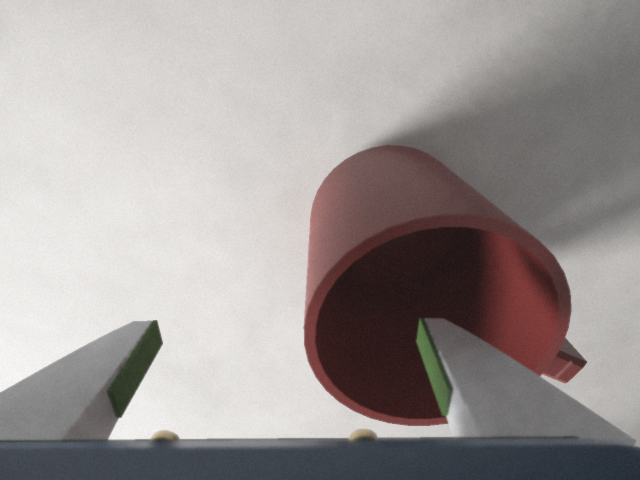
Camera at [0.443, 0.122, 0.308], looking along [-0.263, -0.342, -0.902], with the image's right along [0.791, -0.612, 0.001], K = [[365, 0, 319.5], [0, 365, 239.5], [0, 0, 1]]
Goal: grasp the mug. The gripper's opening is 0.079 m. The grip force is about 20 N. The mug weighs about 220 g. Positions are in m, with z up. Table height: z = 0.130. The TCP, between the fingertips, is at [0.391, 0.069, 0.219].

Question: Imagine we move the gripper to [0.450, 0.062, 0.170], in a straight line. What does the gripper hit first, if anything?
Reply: The mug

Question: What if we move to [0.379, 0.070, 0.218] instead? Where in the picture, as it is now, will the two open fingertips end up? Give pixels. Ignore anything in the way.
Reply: [133, 345] and [382, 343]

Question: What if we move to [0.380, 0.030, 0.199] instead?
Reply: [236, 371] and [432, 370]

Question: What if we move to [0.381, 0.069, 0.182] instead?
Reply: [178, 284] and [373, 282]

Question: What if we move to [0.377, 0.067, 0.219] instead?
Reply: [135, 356] and [382, 354]

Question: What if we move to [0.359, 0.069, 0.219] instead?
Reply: [96, 378] and [335, 376]

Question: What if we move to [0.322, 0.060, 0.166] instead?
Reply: [122, 341] and [281, 339]

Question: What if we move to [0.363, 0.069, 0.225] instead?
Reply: [93, 386] and [346, 384]

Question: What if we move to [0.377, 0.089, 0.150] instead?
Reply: [166, 223] and [334, 221]
